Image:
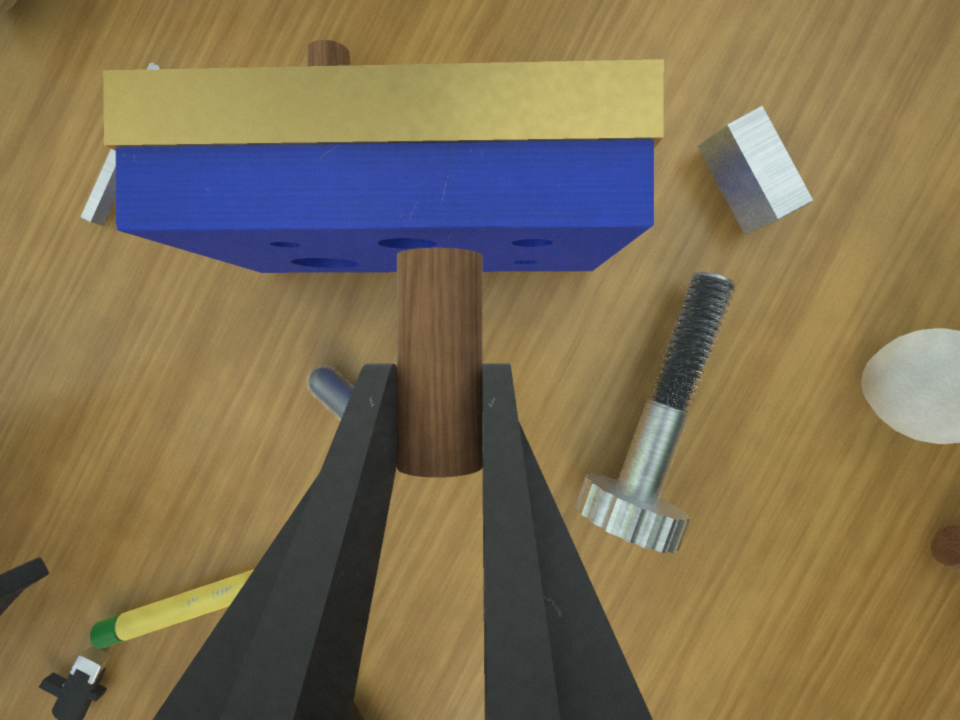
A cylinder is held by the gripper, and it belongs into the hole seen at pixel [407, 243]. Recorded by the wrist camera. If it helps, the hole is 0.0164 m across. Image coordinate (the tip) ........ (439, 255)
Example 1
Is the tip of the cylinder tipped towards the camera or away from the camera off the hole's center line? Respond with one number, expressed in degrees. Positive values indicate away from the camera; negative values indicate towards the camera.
1
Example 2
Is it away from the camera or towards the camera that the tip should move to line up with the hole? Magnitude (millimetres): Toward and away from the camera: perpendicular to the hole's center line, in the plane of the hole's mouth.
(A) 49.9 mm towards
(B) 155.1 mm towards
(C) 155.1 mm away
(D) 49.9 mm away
D
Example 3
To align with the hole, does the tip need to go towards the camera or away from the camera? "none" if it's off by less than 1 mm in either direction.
Away
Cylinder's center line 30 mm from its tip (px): (440, 416)
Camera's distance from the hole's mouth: 15.1 cm
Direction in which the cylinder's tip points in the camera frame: [0.00, -1.00, 0.00]
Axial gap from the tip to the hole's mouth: 11.3 mm
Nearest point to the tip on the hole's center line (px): (407, 284)
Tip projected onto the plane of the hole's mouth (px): (439, 194)
